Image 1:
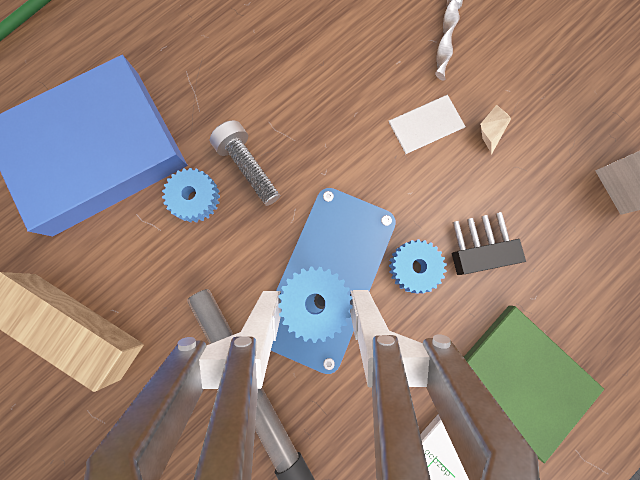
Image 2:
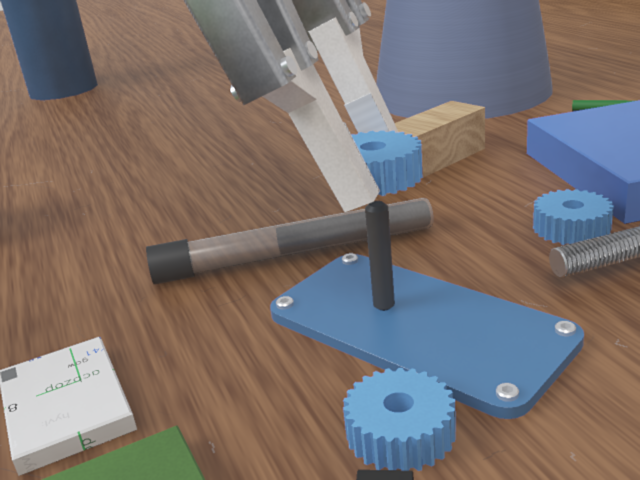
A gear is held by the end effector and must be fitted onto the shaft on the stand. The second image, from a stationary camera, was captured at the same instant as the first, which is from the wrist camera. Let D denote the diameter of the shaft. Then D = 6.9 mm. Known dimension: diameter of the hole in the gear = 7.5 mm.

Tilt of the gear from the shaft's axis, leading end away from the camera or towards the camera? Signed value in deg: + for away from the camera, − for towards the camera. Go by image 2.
-0.6

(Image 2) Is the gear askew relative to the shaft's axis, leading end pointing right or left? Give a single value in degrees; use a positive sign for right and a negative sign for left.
-0.2

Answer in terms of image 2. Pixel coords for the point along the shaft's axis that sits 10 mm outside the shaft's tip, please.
(373, 171)

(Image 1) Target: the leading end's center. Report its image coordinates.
(315, 303)

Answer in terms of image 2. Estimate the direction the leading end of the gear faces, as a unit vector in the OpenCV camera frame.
[0.10, 0.89, 0.45]

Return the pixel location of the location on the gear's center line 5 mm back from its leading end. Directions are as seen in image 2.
(374, 161)

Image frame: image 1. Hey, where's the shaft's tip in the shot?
(322, 300)

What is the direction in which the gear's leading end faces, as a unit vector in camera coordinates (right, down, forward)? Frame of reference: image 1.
[0.00, 0.15, 0.99]

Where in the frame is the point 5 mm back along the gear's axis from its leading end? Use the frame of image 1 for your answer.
(315, 303)

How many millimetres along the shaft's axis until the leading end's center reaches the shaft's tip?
6.9 mm

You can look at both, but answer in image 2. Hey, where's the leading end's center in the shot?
(375, 177)

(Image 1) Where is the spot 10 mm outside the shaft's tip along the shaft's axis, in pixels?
(323, 301)

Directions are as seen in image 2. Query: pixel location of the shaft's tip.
(376, 203)

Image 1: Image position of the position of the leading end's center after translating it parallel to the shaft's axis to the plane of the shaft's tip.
(315, 302)

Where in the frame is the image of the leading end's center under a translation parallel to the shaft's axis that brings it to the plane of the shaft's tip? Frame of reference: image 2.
(376, 199)

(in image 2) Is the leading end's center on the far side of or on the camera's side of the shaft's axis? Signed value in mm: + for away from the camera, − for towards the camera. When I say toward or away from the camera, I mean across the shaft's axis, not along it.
+2.9

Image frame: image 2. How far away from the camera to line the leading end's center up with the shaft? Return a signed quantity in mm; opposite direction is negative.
-2.9
